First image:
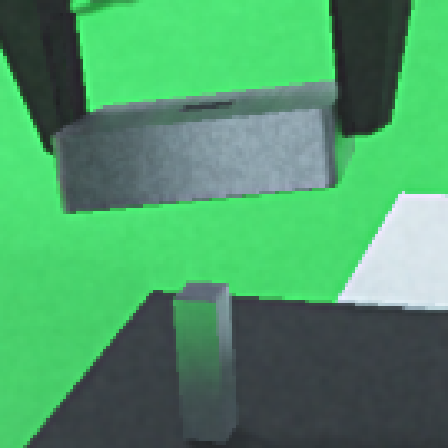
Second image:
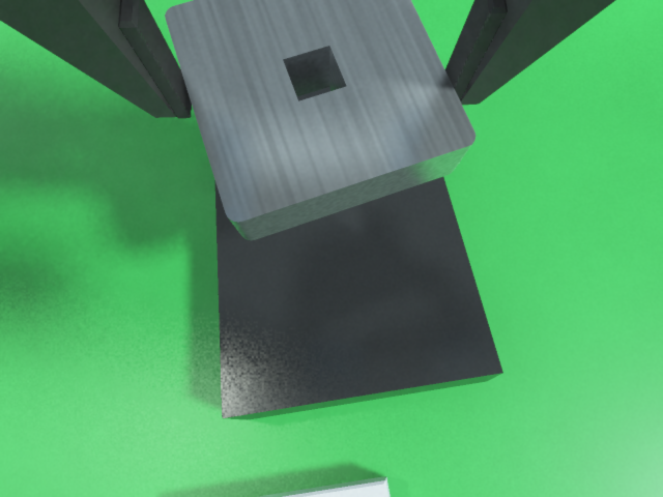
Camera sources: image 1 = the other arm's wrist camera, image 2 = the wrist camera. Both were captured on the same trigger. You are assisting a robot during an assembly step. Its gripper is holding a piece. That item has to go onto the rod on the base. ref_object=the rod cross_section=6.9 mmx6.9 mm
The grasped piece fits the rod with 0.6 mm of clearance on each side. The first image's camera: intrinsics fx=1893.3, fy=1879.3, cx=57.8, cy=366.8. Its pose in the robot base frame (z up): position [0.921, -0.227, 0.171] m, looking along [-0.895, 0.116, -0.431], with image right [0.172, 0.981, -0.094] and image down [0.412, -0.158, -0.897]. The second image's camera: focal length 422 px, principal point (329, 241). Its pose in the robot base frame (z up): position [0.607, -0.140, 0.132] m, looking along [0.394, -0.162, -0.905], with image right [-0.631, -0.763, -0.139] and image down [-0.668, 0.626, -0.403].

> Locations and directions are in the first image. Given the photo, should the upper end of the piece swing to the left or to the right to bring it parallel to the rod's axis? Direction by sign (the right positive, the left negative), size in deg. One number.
3
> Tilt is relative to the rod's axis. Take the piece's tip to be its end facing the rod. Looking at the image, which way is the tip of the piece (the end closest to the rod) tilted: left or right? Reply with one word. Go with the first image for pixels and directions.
right
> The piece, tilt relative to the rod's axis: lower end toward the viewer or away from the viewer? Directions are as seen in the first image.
Toward
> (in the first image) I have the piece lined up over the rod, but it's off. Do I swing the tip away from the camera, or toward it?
Away from the camera.
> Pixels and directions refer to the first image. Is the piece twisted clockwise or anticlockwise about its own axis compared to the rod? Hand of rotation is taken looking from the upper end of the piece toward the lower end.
Anticlockwise
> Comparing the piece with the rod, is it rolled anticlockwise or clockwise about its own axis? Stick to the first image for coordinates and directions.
Anticlockwise
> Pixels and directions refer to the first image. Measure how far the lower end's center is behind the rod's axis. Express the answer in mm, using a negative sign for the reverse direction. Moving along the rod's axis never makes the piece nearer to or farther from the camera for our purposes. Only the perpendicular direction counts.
4.6
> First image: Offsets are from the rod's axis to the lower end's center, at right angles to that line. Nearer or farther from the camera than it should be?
farther
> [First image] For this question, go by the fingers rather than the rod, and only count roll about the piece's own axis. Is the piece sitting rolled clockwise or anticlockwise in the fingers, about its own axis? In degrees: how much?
17 degrees anticlockwise
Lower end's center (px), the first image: (215, 180)
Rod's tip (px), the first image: (201, 289)
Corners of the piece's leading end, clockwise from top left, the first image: (58, 215), (109, 174), (356, 148), (339, 187)
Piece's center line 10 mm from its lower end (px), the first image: (207, 115)
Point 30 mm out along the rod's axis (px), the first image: (188, 104)
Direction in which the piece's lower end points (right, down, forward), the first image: [0.13, 0.97, 0.22]
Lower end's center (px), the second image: (316, 111)
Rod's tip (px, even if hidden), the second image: (331, 139)
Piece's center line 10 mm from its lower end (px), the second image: (314, 78)
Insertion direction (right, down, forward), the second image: [0.14, 0.40, 0.90]
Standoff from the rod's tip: 16.1 mm
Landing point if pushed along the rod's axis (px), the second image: (328, 160)
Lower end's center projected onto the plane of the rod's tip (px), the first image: (221, 276)
